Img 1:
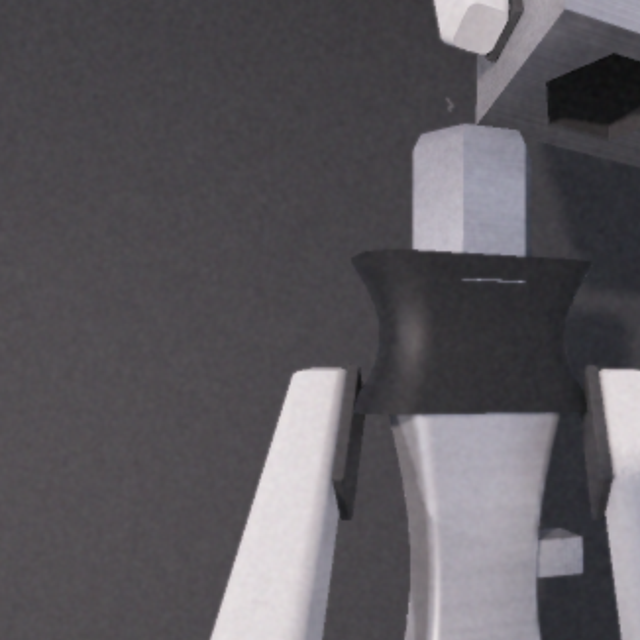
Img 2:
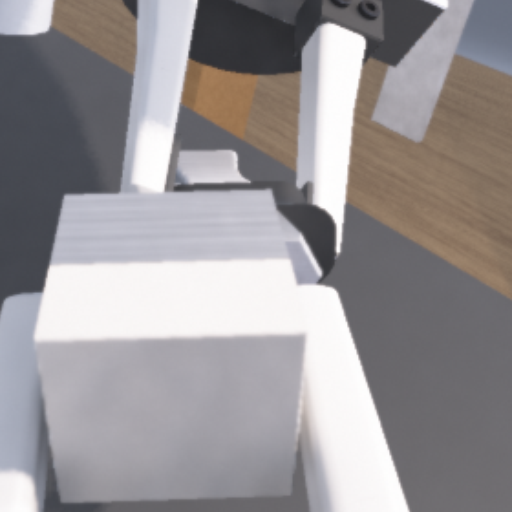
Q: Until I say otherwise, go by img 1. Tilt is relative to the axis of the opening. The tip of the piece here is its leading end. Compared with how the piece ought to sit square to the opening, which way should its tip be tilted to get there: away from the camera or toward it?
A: Away from the camera

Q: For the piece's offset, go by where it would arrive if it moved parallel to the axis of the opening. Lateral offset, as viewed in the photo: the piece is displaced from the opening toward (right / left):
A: Left

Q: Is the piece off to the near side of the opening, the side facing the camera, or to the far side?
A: near

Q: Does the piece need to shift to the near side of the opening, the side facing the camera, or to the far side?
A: far
